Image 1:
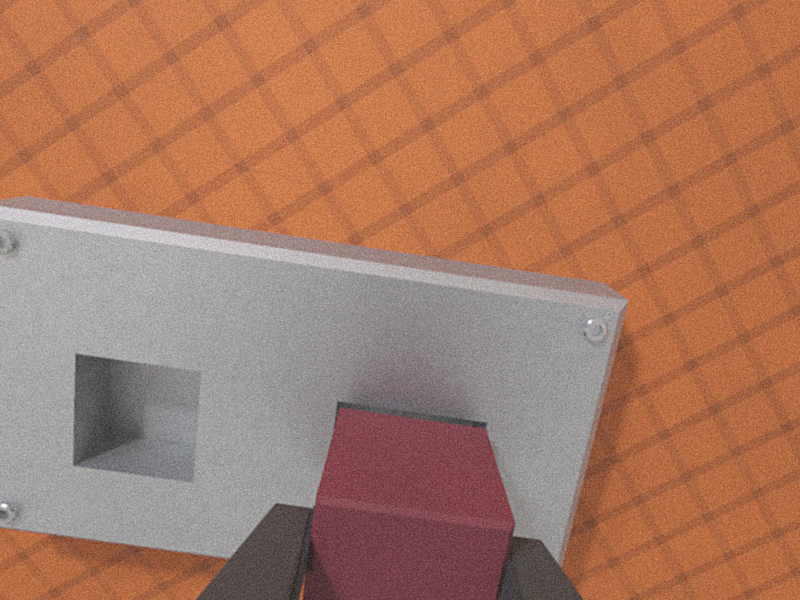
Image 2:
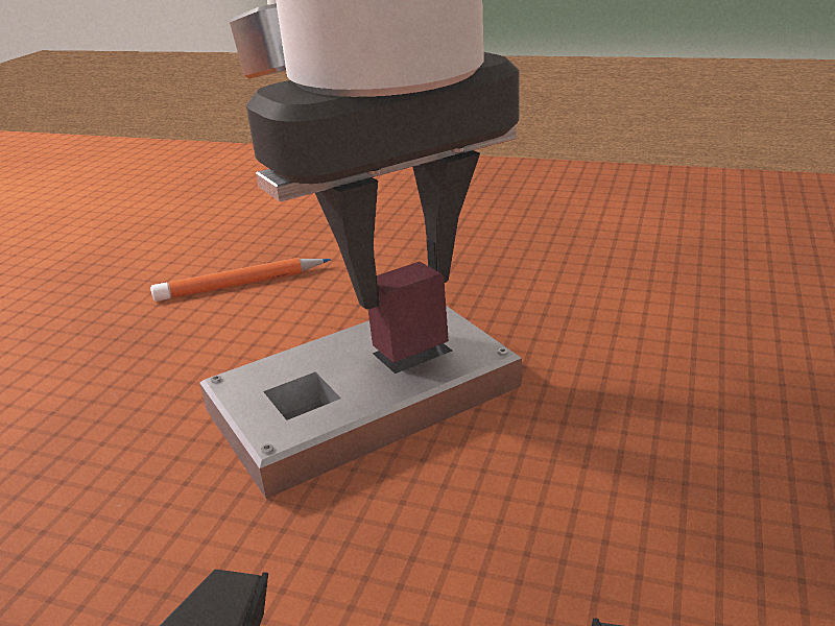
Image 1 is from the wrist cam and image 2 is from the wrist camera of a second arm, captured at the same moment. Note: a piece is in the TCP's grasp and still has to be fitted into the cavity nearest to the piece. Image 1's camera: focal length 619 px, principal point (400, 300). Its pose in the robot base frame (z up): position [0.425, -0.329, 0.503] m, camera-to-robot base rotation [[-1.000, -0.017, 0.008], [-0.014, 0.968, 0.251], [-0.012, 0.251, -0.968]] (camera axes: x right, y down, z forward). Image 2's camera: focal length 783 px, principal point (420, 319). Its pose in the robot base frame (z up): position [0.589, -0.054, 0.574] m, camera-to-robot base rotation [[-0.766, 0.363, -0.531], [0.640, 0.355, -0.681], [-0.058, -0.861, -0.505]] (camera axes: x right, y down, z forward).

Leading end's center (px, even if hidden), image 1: (405, 460)
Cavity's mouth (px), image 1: (405, 457)
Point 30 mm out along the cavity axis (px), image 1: (404, 564)
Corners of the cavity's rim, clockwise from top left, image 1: (337, 401), (487, 422), (469, 512), (325, 492)
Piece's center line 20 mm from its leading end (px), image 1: (406, 522)
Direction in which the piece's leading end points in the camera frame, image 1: [0.01, -0.21, 0.98]
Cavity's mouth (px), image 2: (412, 352)
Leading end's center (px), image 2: (410, 344)
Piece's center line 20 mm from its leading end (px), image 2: (406, 301)
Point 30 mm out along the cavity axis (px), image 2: (407, 288)
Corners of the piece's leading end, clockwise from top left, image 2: (375, 347), (425, 328), (446, 342), (394, 362)
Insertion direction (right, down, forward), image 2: [0.06, 0.86, 0.50]
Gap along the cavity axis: 2.9 mm
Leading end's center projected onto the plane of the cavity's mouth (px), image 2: (411, 350)
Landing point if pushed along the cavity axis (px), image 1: (405, 452)

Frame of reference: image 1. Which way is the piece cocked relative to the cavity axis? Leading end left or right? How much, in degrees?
0°

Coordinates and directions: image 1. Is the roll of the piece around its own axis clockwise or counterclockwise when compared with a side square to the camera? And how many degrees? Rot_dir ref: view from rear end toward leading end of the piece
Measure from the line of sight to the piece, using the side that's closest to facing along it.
Clockwise, 9°

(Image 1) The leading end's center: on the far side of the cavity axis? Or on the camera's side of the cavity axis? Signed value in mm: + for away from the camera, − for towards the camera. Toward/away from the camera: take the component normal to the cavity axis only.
-1.1

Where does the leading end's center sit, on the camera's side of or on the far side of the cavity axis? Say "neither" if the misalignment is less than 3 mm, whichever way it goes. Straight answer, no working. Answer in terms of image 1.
neither

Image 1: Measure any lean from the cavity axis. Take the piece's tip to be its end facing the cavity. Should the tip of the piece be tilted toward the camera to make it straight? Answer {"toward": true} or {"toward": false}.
{"toward": true}

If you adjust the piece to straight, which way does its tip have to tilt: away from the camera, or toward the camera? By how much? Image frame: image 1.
Toward the camera, 2 degrees

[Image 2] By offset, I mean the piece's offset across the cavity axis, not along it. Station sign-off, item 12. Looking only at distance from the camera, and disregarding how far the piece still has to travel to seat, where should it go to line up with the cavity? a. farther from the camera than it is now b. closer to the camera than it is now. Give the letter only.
b
